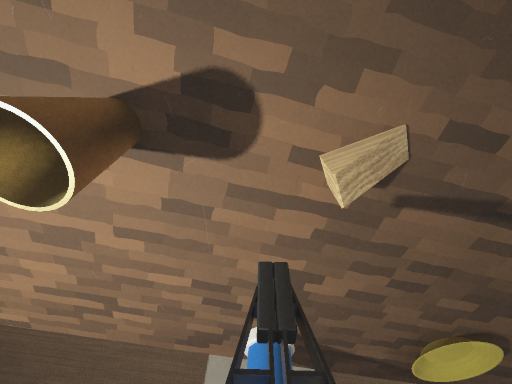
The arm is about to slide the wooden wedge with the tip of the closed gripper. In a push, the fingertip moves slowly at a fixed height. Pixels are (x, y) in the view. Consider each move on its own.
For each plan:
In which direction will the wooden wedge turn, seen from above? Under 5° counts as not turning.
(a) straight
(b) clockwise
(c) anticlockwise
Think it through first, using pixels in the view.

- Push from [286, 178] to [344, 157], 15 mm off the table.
Center of mass: [357, 166]
Looking along the push, its line passes 13 mm left of the center of mass.
Pushing on the left turns it clockwise.
Answer: b

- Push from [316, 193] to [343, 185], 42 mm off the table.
Center of mass: [357, 166]
The line of the push goes through the center of mass.
That leaves almost no lever to turn it.
Answer: a

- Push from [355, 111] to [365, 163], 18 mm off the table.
Center of mass: [357, 166]
Looking along the push, its line passes 7 mm left of the center of mass.
Pushing on the left turns it clockwise.
Answer: b

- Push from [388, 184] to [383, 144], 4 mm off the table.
Center of mass: [357, 166]
Looking along the push, its line passes 31 mm right of the center of mass.
Pushing on the right turns it counterclockwise.
Answer: c

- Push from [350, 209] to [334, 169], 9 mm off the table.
Center of mass: [357, 166]
Looking along the push, its line passes 19 mm left of the center of mass.
Pushing on the left turns it clockwise.
Answer: b

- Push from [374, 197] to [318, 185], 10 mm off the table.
Center of mass: [357, 166]
Looking along the push, its line passes 30 mm left of the center of mass.
Pushing on the left turns it clockwise.
Answer: b
